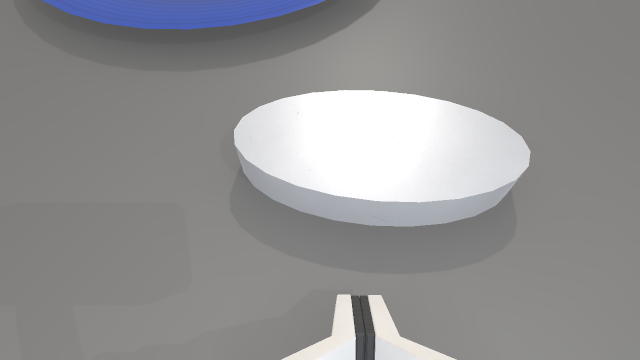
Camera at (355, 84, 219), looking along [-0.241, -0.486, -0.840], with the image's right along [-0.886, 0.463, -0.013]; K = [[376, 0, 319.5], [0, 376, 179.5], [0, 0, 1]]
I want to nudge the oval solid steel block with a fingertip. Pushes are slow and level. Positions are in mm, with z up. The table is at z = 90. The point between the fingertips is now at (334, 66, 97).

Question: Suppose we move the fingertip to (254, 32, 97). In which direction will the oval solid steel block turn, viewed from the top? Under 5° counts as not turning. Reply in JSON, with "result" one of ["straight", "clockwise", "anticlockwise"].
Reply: {"result": "anticlockwise"}

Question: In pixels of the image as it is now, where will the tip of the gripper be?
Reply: (485, 148)

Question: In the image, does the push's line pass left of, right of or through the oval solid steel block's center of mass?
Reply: Right of it

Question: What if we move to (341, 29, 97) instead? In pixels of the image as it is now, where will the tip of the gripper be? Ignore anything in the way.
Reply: (286, 237)

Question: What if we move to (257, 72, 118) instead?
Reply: (591, 204)
